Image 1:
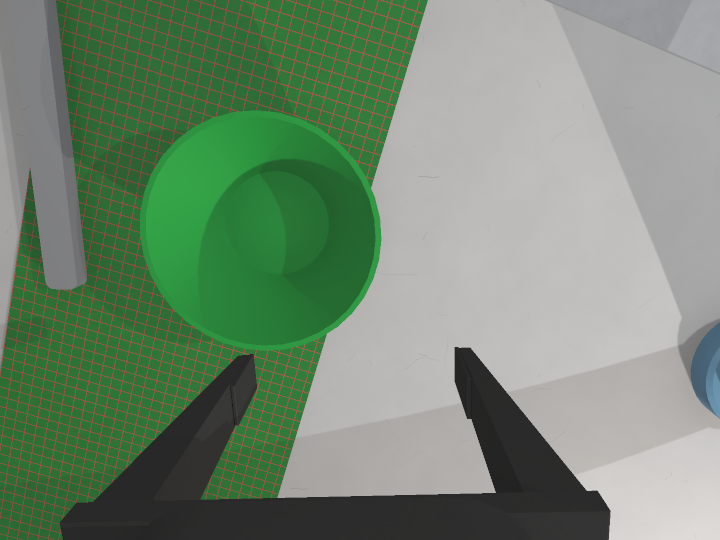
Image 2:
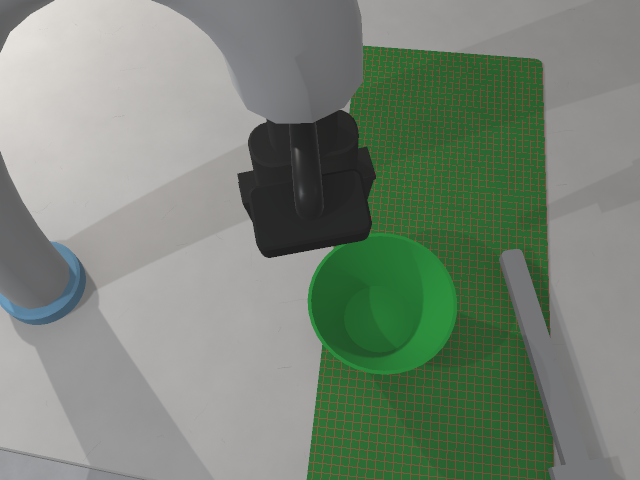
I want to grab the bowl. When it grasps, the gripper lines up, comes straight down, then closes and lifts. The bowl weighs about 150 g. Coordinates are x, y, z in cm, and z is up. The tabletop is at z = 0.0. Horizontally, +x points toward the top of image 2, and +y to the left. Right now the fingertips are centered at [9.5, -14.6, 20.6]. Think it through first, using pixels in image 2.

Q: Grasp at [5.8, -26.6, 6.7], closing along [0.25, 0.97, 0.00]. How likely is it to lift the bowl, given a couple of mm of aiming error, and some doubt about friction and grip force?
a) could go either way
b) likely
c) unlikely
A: Open fingertips: [409, 320] and [477, 336]
Their height above the table: 6.7 cm
Way in: clear.
Between the pads: nothing. They close 0.7 cm short of it.
Answer: c
